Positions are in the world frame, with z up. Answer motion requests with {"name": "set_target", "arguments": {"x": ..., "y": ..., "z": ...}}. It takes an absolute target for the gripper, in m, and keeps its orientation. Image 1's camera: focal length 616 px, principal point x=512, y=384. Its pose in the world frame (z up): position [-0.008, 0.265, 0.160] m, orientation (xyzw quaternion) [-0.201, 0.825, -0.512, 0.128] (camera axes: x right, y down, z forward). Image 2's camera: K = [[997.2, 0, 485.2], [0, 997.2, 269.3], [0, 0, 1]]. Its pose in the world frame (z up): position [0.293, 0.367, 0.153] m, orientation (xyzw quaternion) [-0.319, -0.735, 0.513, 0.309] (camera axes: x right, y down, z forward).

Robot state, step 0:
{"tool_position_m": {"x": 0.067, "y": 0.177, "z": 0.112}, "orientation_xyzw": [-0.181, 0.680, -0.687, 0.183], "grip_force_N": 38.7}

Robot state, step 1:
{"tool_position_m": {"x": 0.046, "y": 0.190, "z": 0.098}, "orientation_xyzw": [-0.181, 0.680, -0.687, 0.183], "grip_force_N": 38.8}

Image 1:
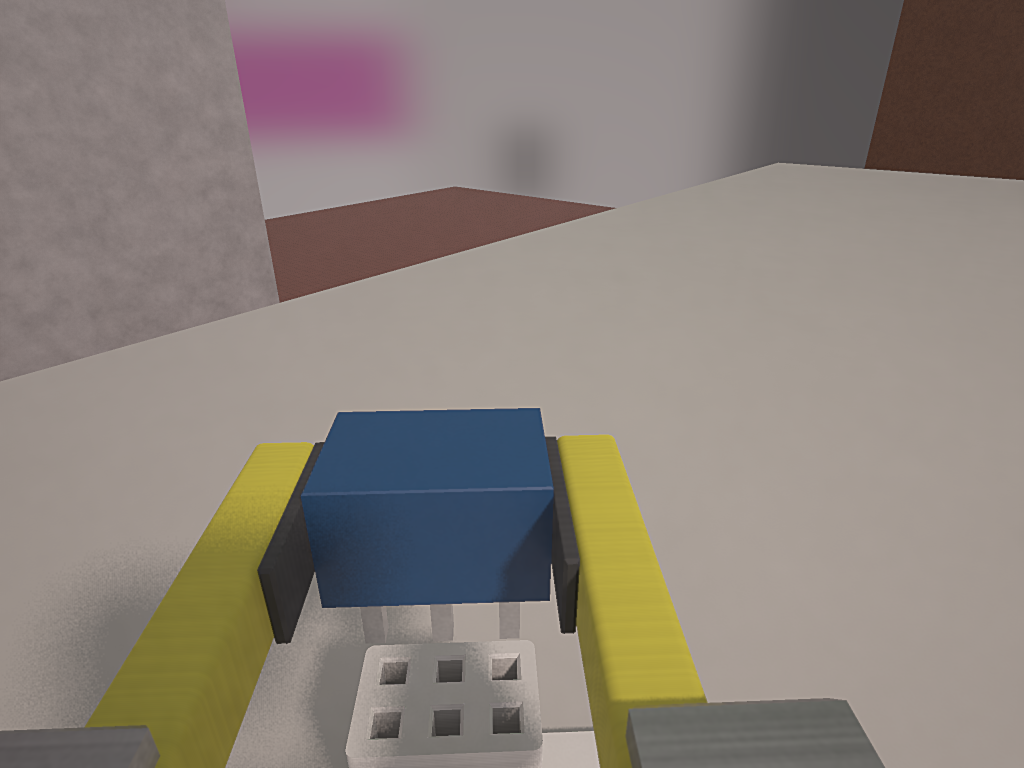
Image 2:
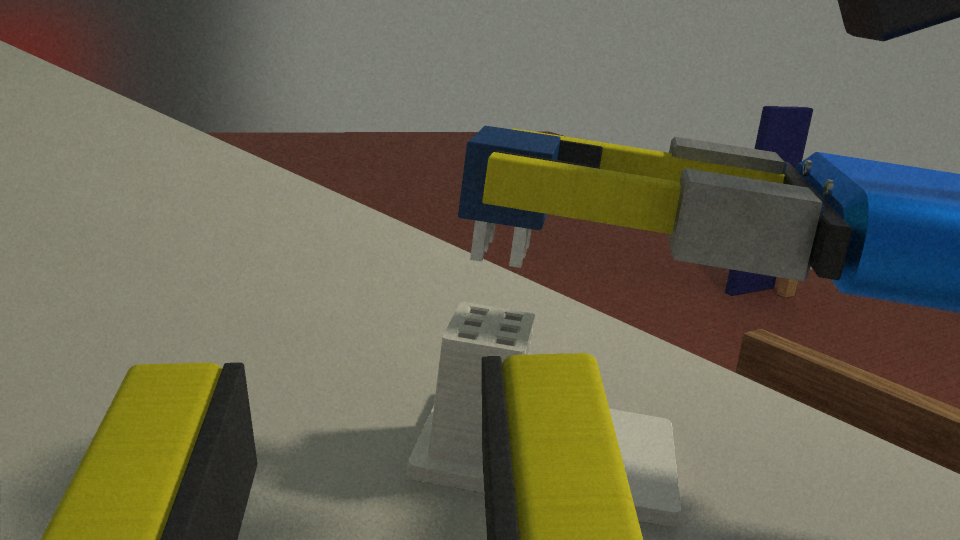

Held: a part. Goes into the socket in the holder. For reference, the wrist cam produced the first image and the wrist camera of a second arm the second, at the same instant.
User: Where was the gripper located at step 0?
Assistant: {"x": 0.067, "y": 0.177, "z": 0.112}
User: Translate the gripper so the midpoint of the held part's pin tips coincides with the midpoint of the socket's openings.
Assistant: {"name": "set_target", "arguments": {"x": 0.047, "y": 0.190, "z": 0.074}}
